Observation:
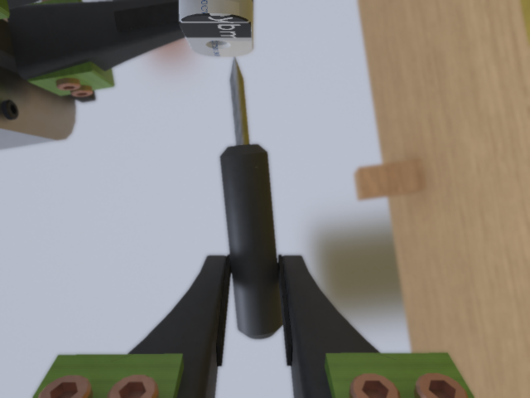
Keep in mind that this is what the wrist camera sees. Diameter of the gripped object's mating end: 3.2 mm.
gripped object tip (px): (234, 57)
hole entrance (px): (218, 44)
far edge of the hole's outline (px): (218, 48)
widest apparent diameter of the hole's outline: 19 px
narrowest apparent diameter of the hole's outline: 6 px
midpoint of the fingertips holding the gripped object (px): (254, 262)
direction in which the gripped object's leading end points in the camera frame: [-0.09, -0.99, -0.12]
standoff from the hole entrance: 3 mm
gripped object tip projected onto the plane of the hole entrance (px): (234, 42)

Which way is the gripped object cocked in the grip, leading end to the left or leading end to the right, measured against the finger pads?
left

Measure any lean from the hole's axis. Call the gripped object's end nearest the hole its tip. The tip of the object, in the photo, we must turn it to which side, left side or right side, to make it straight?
right

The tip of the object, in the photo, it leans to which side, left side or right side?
left

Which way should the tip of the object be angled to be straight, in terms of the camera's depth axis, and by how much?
Away from the camera, 4°

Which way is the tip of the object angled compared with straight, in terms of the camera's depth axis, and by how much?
Toward the camera, 4°

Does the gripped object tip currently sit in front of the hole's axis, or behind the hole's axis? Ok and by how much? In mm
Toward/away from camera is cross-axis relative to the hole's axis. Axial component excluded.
2 mm in front

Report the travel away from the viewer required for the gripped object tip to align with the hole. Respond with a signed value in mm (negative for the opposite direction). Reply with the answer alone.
2
